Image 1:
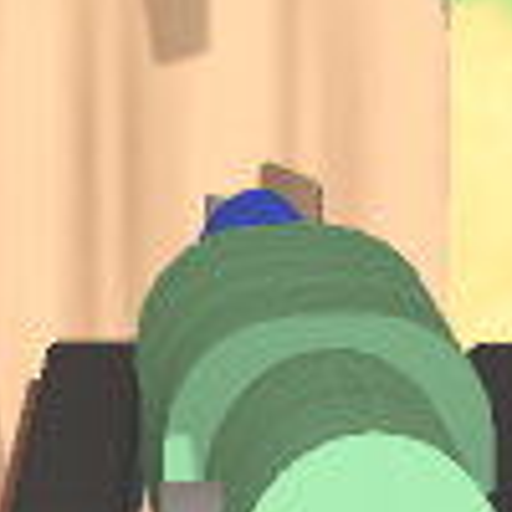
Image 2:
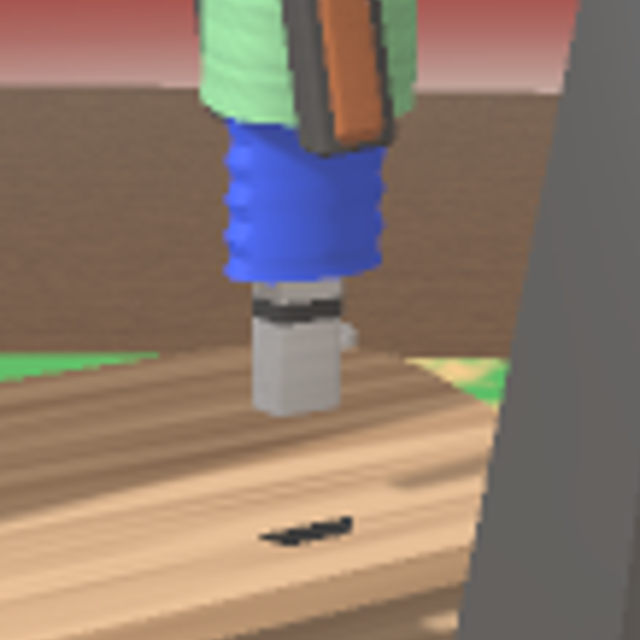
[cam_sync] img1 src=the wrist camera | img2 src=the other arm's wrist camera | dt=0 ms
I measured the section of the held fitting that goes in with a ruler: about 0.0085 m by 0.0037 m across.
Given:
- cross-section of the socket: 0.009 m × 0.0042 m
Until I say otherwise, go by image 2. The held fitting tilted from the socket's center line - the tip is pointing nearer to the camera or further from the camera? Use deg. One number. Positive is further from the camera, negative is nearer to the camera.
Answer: +5
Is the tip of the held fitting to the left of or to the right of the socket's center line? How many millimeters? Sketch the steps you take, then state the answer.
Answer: Tip at [301, 405], socket at [311, 532]
Gap along the axis ≈ 11.1 mm
Pushed straight in, it lands at [304, 518]
Its miss has a component of 7.4 px to the left
Scale that way ≈ 11.02 px/mm
Offset = 7.4 / 11.02 = 0.7 mm
Final answer: 0.7 mm left
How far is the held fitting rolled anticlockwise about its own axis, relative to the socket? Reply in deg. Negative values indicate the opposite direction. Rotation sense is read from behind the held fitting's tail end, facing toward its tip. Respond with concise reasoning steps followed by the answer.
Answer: Across its tip, its midline runs from [258, 412] to [343, 398]
Matched to the socket, that would run from [258, 412] to [343, 398]
So it's rolled about 0°
Final answer: 0
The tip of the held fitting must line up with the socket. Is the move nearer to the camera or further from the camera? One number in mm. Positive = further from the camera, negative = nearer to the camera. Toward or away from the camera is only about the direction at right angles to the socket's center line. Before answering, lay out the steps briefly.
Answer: Image 2: tip at [301, 405], socket at [311, 532]
Image 1: tip at [232, 258], socket at [290, 228]
Let g be the gap along the axis, d the offset away from image 2's camera, and s the offset to the right in image 2
s ≈ -0.7 mm
In image 2 it looks 11.7 mm out along the axis: 0.93 g + 0.36 d = 11.7
In image 1 it looks -3.7 mm across the axis (right is positive): -0.89 d + 0.46 s = -3.7
Solving: g = 11.1 mm, d = 3.8 mm
Final answer: -3.8
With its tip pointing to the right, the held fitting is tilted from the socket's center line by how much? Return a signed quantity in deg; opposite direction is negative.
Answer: -2
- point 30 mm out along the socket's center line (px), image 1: [303, 354]
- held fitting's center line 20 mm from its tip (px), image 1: [267, 342]
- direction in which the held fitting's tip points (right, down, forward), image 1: [-0.11, -0.20, 0.97]
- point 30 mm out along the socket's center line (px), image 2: [304, 217]
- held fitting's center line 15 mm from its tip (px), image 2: [305, 253]
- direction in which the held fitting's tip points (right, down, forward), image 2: [-0.08, 0.97, 0.23]
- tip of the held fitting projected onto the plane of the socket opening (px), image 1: [231, 217]
